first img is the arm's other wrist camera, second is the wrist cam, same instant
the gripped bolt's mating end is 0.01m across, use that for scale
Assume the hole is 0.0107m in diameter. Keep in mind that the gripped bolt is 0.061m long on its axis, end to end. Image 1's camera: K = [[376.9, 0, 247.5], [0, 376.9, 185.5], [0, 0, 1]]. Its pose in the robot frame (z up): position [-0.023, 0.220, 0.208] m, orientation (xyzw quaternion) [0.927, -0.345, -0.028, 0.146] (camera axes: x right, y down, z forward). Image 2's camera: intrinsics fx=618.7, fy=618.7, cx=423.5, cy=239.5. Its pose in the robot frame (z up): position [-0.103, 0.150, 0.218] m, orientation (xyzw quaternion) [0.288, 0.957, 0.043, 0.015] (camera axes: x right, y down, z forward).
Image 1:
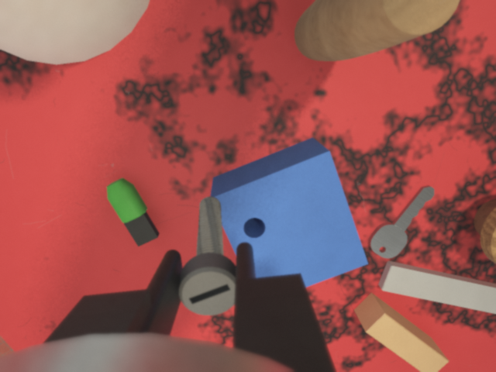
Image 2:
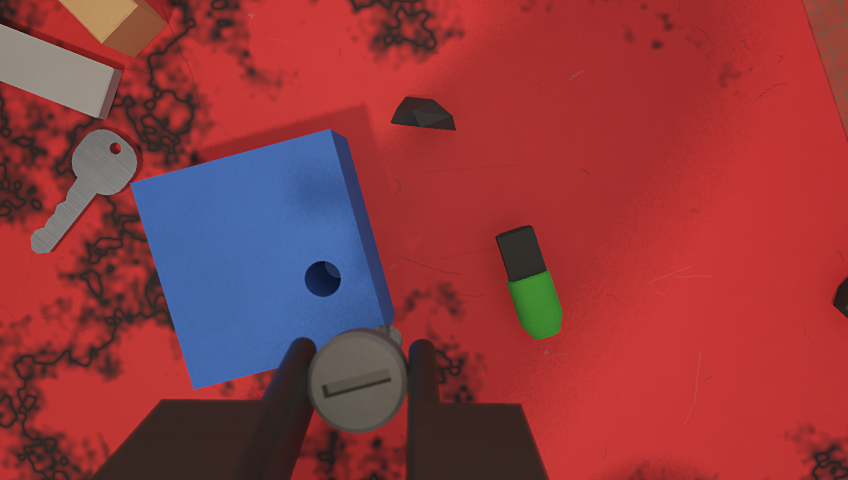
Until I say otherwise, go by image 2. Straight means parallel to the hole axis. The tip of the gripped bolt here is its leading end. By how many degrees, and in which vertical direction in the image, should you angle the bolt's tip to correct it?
7.3° up
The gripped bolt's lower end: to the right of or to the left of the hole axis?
Right
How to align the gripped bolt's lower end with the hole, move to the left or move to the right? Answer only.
Left
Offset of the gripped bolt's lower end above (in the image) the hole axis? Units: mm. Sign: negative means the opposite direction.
-16.9
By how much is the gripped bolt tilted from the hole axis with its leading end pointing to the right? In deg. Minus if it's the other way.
1.4
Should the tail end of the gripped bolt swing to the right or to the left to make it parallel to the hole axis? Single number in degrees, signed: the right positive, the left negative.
1.4
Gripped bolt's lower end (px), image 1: (210, 205)
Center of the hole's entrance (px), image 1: (254, 228)
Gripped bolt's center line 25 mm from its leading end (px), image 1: (210, 234)
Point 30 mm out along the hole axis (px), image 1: (259, 256)
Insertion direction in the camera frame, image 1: [-0.05, -0.29, 0.96]
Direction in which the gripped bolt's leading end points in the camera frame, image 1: [-0.09, -0.40, 0.91]
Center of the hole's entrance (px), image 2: (322, 278)
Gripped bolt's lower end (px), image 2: (385, 341)
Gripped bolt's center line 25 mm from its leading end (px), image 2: (376, 354)
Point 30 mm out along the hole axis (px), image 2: (302, 297)
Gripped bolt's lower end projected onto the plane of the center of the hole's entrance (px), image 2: (387, 335)
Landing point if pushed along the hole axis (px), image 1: (211, 200)
